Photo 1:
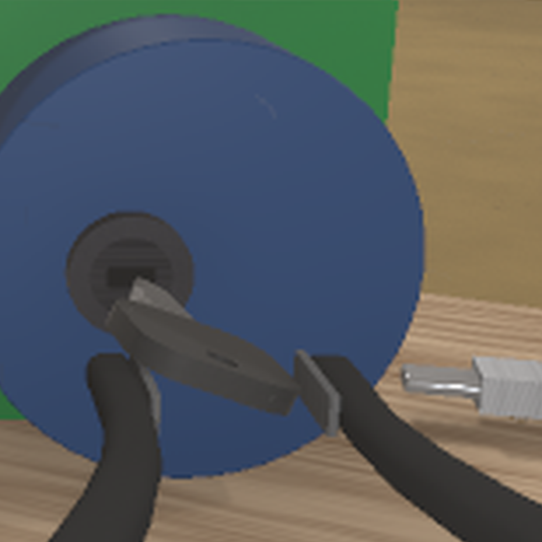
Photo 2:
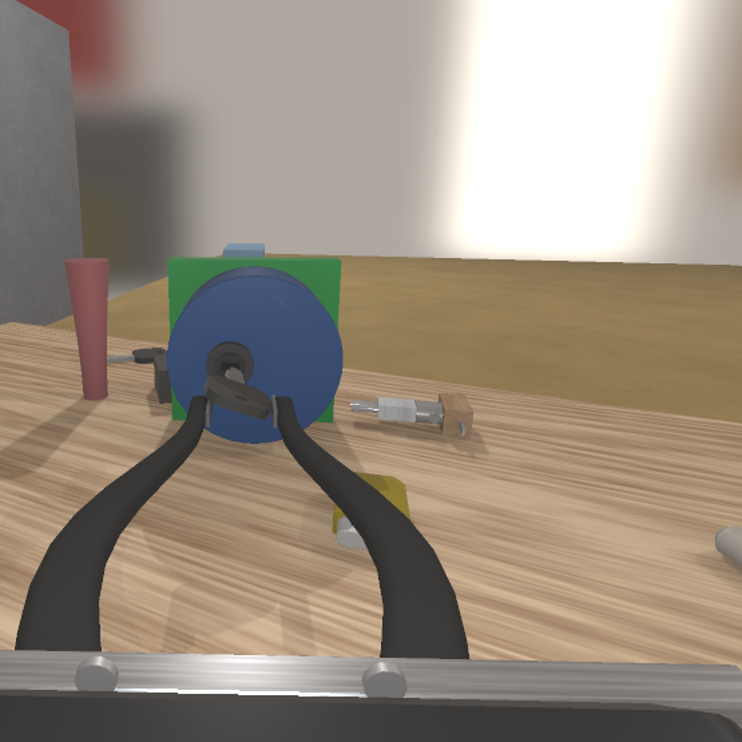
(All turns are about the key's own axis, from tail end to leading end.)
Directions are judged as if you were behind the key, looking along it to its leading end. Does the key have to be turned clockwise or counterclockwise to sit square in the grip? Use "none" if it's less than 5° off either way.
counterclockwise

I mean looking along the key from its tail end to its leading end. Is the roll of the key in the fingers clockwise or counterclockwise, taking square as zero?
clockwise

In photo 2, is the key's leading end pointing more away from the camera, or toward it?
away

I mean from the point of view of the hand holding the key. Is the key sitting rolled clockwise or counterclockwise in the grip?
clockwise
